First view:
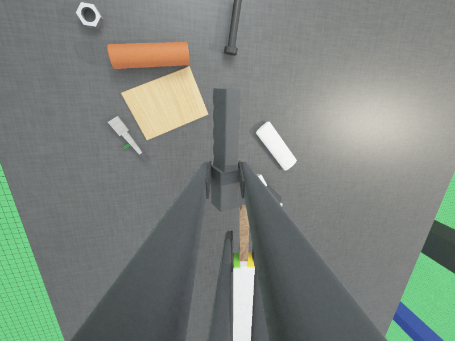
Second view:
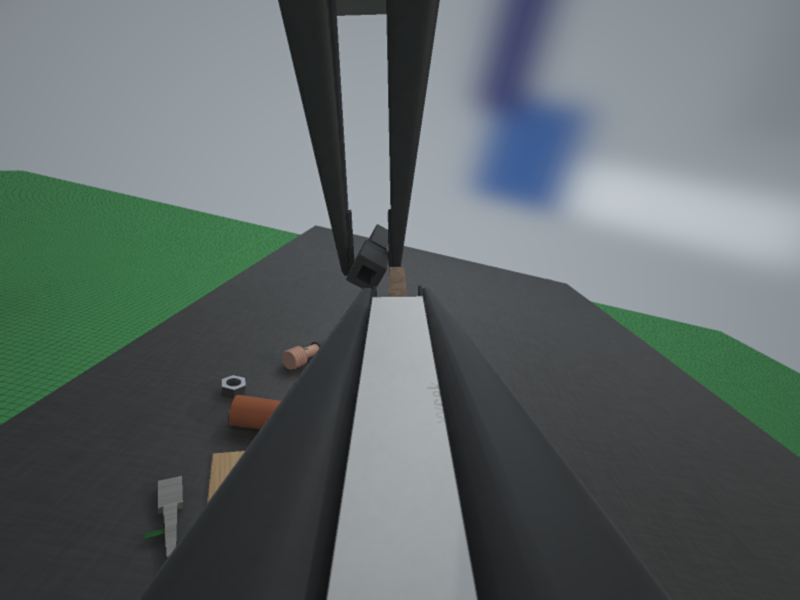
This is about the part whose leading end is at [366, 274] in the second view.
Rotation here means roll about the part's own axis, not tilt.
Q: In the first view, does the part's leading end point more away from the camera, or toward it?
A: Away
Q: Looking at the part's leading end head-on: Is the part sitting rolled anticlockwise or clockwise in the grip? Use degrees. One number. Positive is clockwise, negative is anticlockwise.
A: +30
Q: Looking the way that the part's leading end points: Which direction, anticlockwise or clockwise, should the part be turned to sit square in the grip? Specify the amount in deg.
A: 30 degrees clockwise
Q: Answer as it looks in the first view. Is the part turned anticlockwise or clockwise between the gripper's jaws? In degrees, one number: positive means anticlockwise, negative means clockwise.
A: +30
